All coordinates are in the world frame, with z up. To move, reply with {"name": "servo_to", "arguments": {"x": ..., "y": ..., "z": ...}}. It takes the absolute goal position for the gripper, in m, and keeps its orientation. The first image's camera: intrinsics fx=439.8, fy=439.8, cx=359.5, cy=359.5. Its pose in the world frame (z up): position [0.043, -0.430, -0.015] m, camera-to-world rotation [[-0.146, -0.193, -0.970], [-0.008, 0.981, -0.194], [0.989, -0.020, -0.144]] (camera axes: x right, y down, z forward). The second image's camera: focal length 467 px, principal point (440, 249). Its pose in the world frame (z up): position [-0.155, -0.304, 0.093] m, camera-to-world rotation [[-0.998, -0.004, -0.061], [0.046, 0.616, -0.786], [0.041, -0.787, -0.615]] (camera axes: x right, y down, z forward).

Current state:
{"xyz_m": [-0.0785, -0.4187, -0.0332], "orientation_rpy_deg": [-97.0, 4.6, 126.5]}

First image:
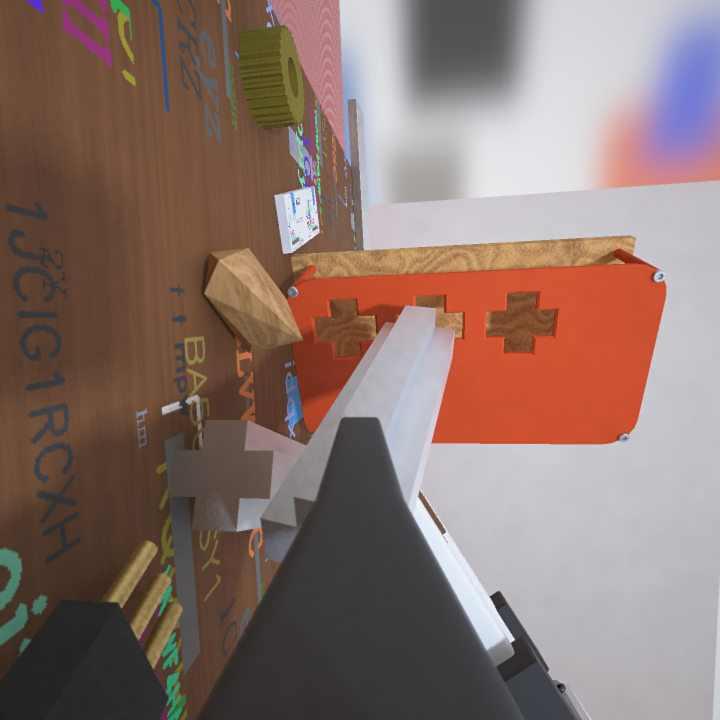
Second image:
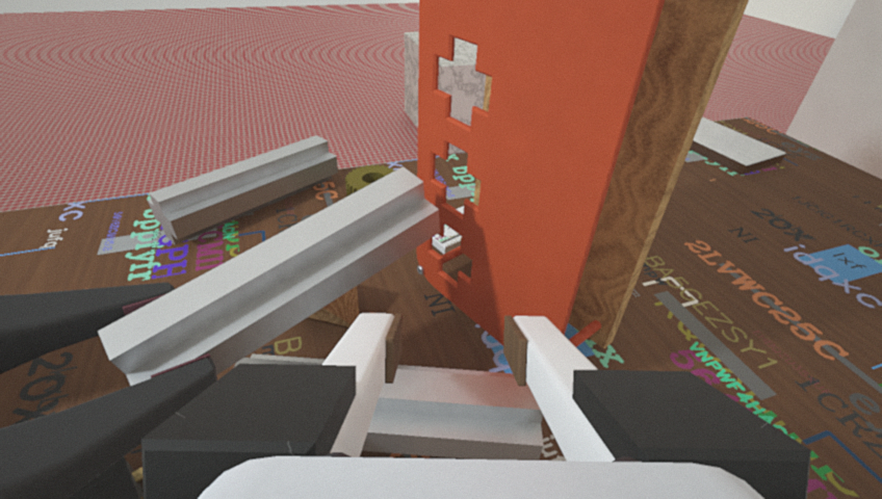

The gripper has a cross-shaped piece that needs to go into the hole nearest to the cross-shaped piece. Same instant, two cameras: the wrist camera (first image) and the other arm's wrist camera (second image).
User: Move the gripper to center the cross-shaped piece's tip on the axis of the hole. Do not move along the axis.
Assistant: {"name": "servo_to", "arguments": {"x": -0.0798, "y": -0.4169, "z": -0.0277}}
